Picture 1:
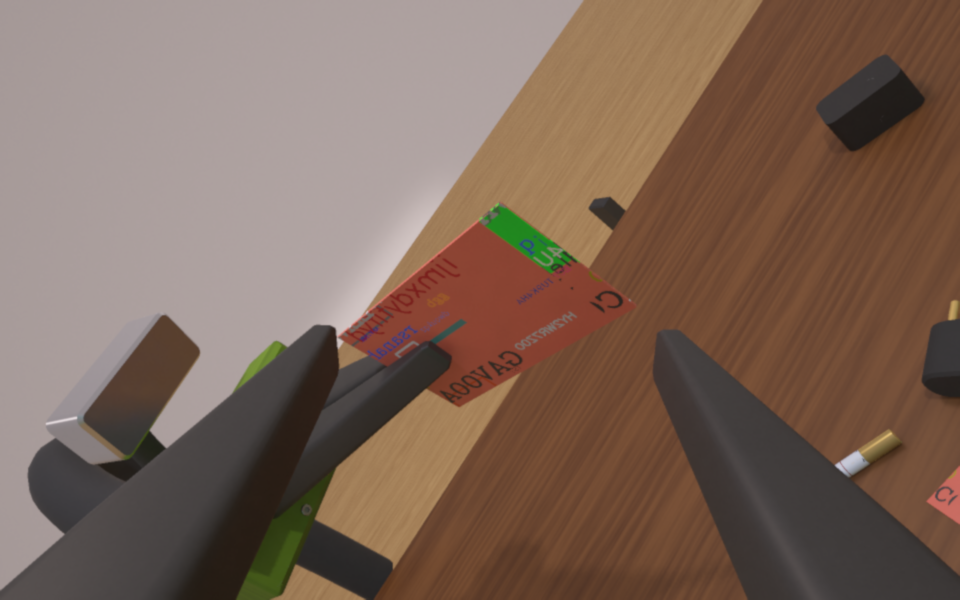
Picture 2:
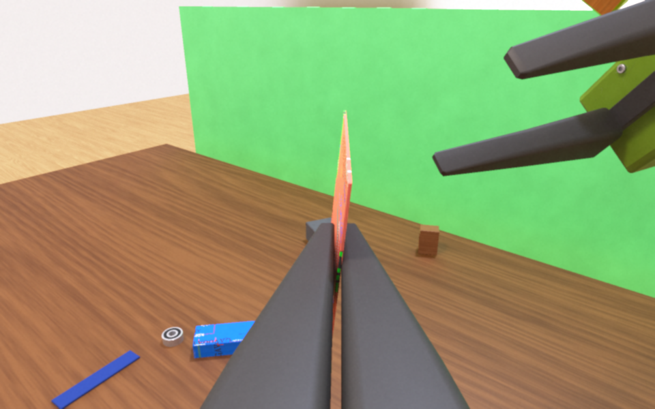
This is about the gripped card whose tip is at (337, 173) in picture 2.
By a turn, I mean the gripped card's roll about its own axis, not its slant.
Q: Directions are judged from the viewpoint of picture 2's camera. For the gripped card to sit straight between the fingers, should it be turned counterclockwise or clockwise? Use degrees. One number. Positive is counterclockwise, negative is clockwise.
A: 5

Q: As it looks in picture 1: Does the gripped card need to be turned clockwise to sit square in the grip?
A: Yes

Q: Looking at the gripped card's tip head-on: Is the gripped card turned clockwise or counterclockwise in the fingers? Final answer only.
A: Counterclockwise
